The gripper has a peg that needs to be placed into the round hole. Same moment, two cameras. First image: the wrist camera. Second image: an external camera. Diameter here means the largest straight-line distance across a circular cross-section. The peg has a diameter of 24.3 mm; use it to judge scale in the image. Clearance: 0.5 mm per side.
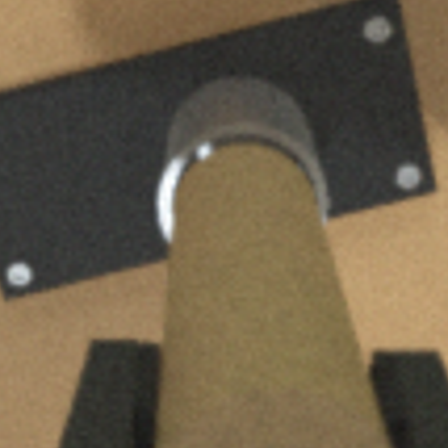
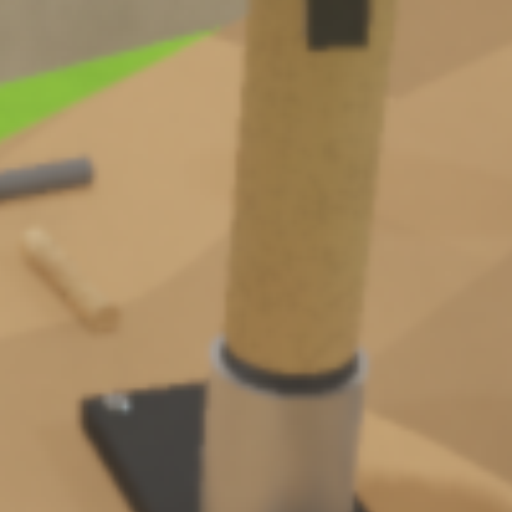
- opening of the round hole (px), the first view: x=244, y=206
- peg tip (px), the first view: x=244, y=214
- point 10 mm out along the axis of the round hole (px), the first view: x=245, y=225
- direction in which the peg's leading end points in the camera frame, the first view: [-0.05, -0.40, 0.91]
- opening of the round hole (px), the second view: x=289, y=357
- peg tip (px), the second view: x=291, y=337
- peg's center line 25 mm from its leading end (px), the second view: x=302, y=211
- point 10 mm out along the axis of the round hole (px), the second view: x=294, y=308
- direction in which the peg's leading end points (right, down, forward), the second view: [-0.09, 0.76, 0.65]
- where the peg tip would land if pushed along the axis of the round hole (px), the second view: x=289, y=357
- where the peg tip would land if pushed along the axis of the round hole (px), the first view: x=243, y=207
